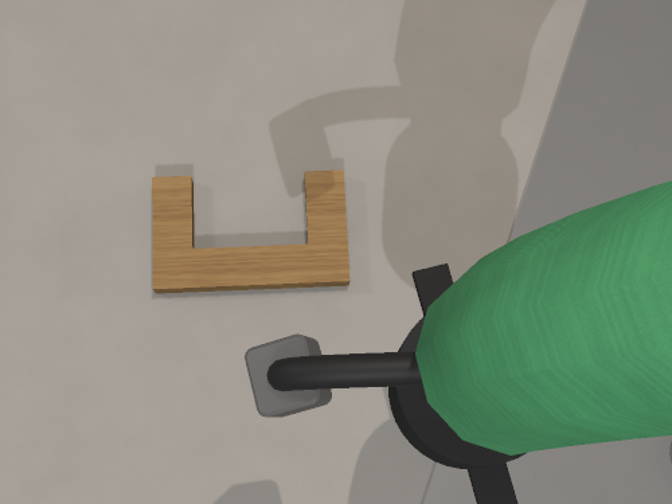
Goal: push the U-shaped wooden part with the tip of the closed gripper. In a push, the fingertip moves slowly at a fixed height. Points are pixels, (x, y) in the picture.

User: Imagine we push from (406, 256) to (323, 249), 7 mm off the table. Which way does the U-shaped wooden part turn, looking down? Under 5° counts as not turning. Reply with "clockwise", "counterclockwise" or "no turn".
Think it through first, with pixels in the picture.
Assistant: In the picture, it goes mostly left.
The center of mass is at (250, 243).
The push's line passes through the center of mass.
Pushing left, through the center of mass, slides it with almost no turn.
Answer: no turn
